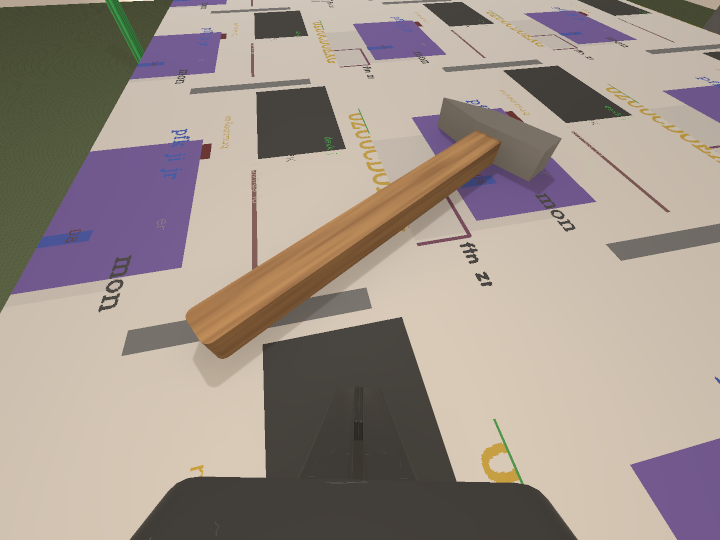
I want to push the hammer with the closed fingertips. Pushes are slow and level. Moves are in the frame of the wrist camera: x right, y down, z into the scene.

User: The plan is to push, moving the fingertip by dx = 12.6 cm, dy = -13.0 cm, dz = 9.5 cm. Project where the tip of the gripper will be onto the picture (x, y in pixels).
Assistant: (542, 146)

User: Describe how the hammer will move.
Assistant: It slides, and turns counterclockwise by about 35° (seen from above).
